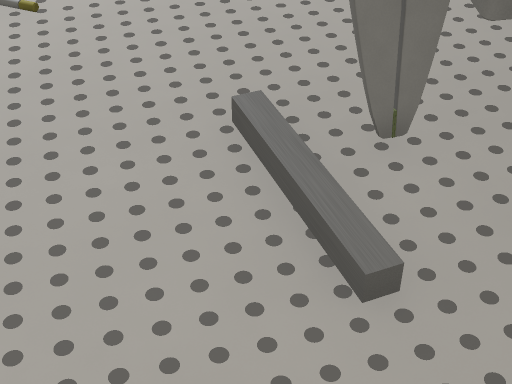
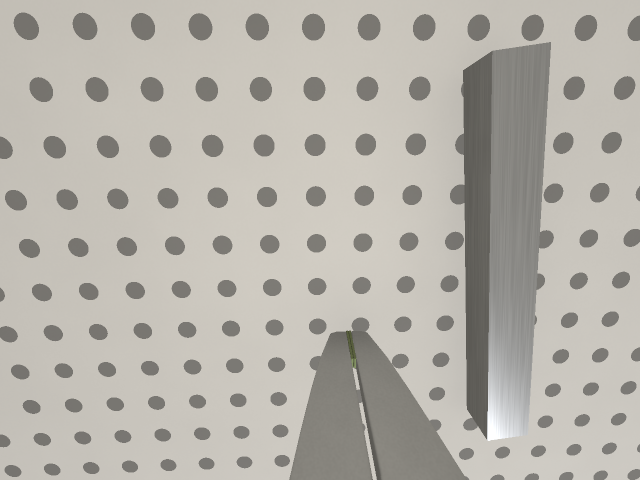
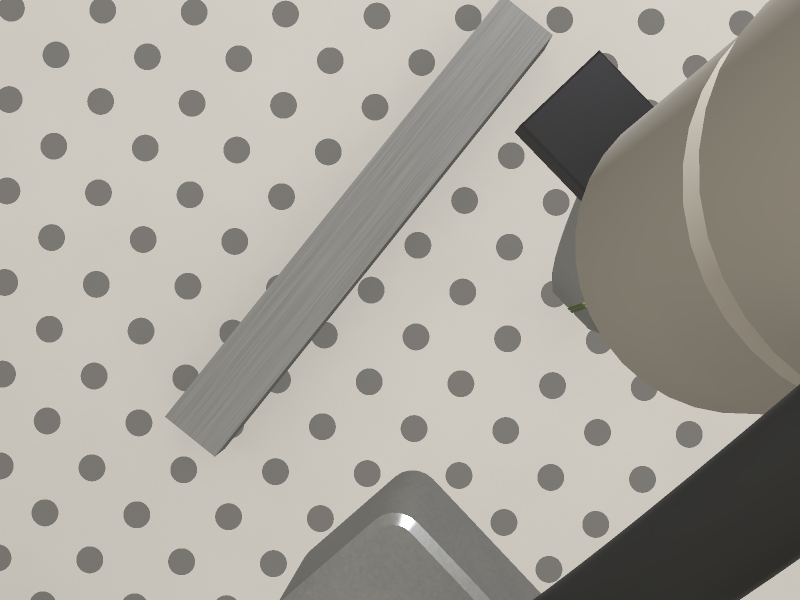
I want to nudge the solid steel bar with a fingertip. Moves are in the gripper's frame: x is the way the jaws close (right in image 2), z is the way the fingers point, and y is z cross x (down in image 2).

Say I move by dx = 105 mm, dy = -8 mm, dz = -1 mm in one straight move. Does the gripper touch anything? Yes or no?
Yes
